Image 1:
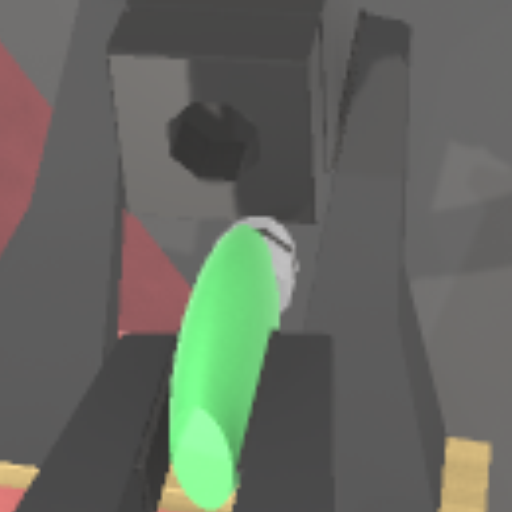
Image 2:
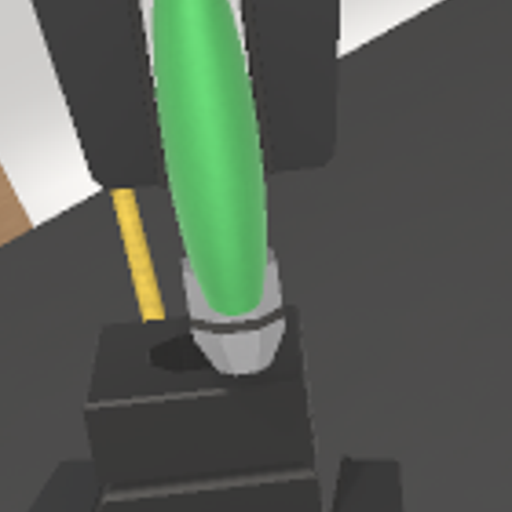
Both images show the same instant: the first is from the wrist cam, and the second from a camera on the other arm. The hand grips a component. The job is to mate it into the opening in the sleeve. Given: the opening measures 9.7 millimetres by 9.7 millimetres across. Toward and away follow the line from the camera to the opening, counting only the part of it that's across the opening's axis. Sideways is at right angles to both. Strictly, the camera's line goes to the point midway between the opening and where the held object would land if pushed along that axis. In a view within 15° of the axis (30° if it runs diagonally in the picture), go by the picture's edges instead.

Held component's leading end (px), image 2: (243, 363)
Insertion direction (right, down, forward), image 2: [0.04, 0.89, 0.46]
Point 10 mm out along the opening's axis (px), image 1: (196, 195)
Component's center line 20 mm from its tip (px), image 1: (230, 350)
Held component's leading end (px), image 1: (262, 234)
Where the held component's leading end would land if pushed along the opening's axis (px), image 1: (265, 222)
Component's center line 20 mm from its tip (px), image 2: (214, 161)
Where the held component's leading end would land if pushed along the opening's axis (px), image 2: (247, 385)
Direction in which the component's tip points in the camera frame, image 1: [0.00, -0.62, 0.79]
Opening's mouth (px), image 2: (196, 351)

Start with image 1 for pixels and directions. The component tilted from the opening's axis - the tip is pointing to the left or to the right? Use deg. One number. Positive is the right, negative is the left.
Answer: 0

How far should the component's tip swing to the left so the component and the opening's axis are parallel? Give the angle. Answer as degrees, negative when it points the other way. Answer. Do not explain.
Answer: 0

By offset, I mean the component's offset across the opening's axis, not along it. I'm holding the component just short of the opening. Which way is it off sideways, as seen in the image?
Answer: Right.

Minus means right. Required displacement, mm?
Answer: 7.7 mm
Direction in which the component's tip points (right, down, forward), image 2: [0.04, 0.89, 0.46]
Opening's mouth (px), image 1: (213, 142)
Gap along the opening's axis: 2.4 mm

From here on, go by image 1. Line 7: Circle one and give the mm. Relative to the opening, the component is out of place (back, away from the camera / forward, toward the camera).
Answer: Back, away from the camera, 8.3 mm

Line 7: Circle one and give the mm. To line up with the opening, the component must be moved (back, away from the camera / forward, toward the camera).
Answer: Forward, toward the camera, 8.3 mm
